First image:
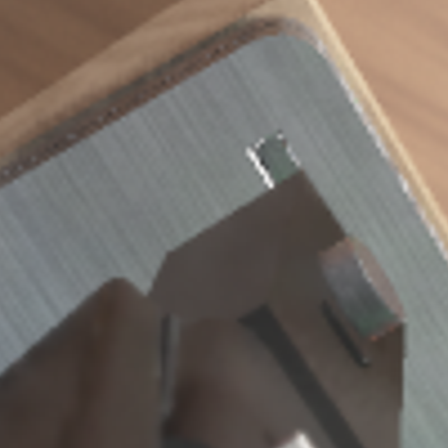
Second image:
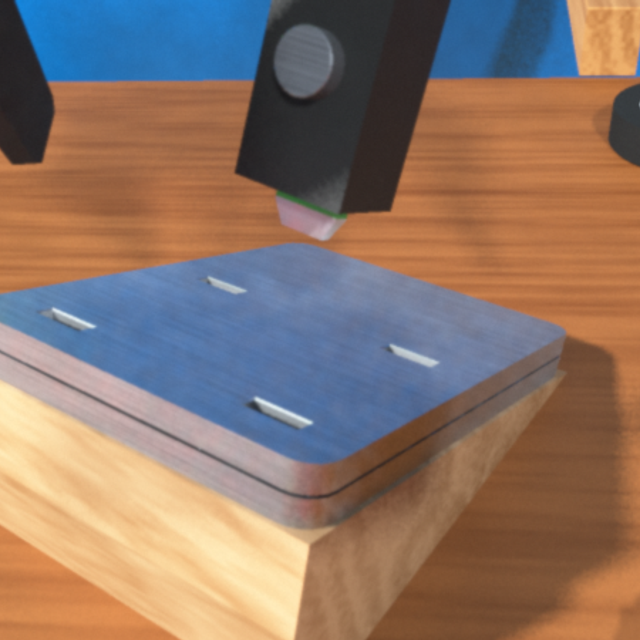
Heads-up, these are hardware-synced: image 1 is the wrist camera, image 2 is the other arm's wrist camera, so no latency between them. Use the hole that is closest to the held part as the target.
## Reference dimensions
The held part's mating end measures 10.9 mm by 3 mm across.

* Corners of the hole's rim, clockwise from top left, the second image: (241, 403), (255, 398), (310, 422), (297, 428)
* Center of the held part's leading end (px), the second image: (304, 231)
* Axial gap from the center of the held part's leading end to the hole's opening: 29.4 mm
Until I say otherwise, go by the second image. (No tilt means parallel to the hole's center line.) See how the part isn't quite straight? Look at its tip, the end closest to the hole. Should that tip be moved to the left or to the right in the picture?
Right
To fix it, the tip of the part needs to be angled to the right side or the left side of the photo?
It needs to be angled to the right side.
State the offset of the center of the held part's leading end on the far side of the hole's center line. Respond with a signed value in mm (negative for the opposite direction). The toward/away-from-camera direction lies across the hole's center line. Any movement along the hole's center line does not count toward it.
1.4
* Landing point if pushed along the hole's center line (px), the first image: (280, 193)
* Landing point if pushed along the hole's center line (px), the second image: (280, 409)
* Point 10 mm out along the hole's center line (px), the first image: (294, 209)
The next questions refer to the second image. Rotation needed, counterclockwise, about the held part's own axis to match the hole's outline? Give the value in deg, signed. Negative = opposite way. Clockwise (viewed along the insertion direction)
-3
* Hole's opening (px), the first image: (290, 184)
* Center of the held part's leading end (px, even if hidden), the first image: (290, 272)
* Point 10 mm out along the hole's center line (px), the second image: (283, 355)
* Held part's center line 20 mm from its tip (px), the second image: (339, 95)
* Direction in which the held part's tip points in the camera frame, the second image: [-0.27, 0.90, 0.35]
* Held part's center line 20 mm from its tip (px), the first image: (275, 331)
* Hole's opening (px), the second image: (275, 412)
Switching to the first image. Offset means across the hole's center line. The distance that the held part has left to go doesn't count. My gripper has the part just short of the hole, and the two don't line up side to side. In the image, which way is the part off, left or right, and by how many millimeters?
Left, 1.2 mm
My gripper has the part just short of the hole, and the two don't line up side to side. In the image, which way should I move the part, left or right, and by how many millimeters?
Right, 1.2 mm
